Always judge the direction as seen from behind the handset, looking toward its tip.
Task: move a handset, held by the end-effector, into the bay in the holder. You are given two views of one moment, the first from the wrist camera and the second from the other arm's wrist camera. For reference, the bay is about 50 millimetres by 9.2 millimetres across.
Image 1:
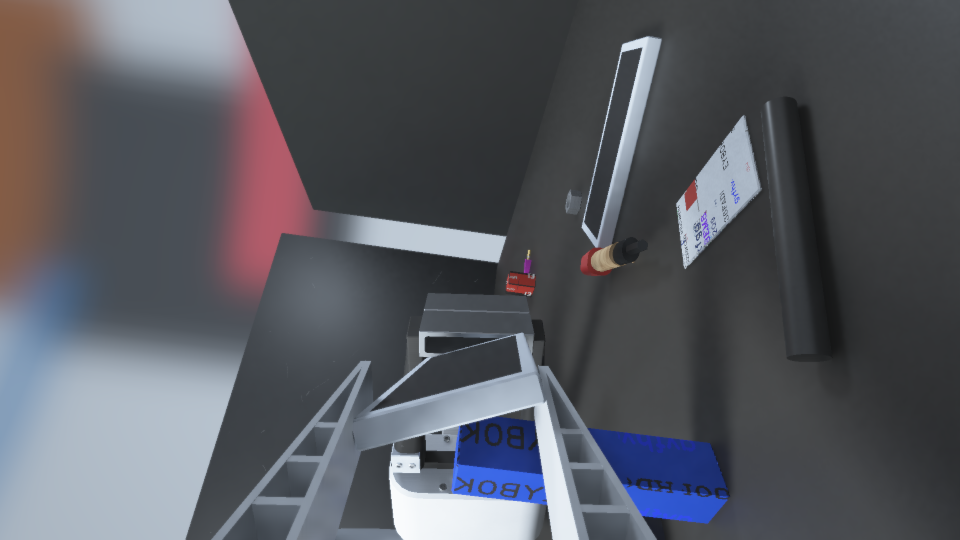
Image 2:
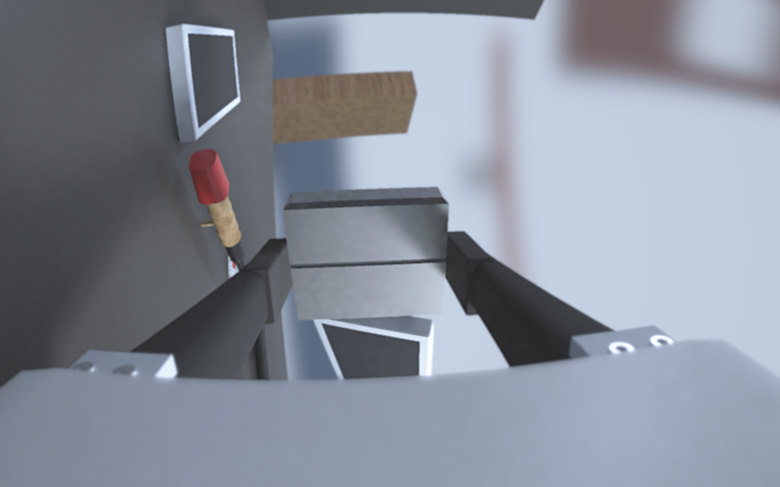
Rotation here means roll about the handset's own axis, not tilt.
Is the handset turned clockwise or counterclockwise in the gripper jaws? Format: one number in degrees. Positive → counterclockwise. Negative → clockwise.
17
